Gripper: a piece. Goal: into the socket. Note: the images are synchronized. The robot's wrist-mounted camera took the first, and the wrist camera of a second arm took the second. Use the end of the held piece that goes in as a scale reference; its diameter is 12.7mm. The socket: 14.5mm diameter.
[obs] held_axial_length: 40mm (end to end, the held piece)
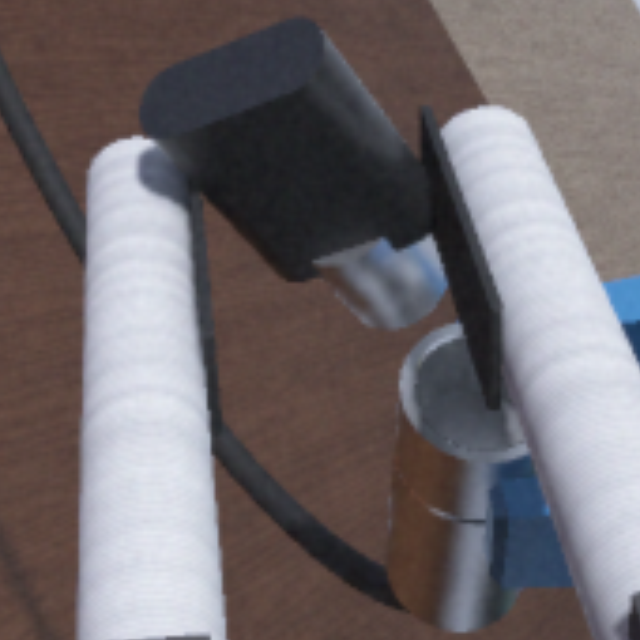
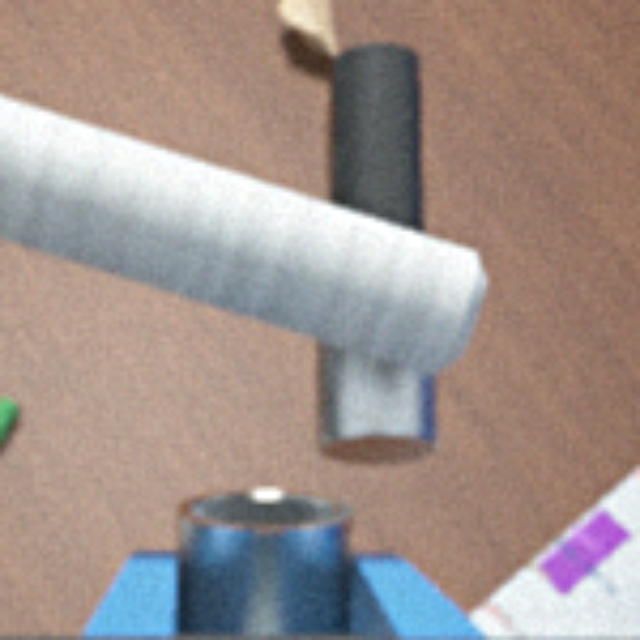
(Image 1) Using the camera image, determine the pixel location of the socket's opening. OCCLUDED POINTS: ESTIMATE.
[480, 389]
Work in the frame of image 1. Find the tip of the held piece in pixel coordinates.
[399, 281]
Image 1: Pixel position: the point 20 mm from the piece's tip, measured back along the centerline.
[322, 189]
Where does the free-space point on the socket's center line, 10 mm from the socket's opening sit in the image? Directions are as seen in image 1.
[488, 339]
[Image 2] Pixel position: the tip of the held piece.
[377, 450]
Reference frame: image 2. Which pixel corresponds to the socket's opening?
[264, 508]
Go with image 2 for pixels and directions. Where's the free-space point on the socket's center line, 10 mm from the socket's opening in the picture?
[266, 410]
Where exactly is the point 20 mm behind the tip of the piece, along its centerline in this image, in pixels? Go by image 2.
[374, 269]
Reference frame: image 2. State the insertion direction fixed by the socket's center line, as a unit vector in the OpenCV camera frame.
[-0.01, 0.96, 0.29]
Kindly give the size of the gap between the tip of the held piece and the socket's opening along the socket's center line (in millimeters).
4.6
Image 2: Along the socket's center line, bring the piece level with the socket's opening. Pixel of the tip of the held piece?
[375, 493]
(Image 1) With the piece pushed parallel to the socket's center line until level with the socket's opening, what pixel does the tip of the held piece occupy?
[397, 304]
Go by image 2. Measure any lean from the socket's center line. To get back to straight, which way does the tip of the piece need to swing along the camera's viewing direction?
Away from the camera
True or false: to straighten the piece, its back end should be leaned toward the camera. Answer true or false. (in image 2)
true
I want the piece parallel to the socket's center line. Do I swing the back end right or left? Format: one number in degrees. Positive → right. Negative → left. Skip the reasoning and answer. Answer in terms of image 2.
2.2
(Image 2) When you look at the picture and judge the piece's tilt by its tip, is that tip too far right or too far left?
The tip is too far right.
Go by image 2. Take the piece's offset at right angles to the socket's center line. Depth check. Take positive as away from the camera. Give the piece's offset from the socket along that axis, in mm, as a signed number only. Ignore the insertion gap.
+8.4
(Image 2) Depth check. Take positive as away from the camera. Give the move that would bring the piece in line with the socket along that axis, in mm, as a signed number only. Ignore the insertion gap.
-8.4
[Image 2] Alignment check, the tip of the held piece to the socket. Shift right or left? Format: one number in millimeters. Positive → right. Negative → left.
-11.3
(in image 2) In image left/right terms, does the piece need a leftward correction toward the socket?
Yes
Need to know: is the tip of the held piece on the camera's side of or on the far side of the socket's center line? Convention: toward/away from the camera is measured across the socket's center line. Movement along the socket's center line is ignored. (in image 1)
far side
